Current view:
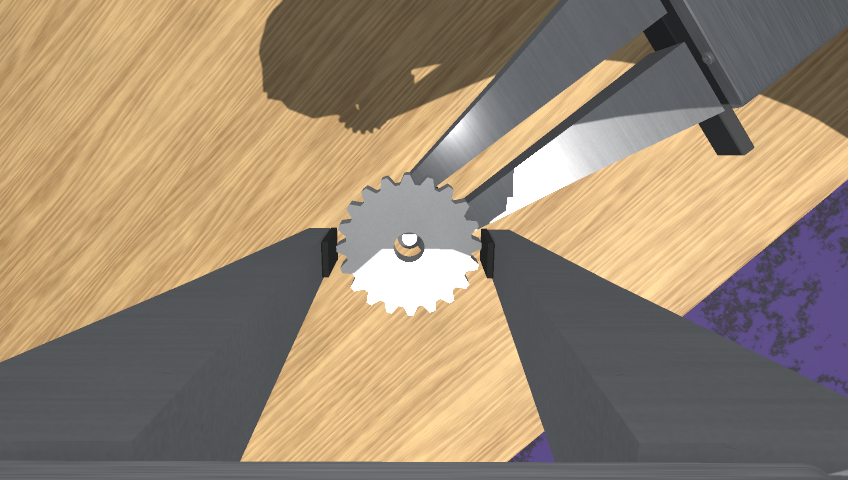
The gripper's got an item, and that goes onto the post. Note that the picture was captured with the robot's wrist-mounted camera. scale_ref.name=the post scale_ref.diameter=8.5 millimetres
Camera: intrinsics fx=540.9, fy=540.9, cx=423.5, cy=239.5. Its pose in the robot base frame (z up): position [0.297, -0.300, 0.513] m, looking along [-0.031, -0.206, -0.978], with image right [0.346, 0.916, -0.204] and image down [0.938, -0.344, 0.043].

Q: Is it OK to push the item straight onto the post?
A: Yes. It's lined up and straight, so push it straight on.
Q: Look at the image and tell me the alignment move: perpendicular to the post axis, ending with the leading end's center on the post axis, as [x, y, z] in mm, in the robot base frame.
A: [0.3, -0.1, -0.1]
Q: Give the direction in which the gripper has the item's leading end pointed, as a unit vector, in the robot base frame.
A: [-0.26, -0.13, -0.96]
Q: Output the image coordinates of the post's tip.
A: (409, 238)
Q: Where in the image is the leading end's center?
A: (409, 242)
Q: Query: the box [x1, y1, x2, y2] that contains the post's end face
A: [402, 231, 416, 245]
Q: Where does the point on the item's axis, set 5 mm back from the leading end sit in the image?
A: (409, 245)
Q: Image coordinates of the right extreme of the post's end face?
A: (416, 238)
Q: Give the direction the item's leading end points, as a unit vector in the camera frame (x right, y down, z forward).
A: [-0.02, -0.24, 0.97]
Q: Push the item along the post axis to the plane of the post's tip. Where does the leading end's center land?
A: (409, 237)
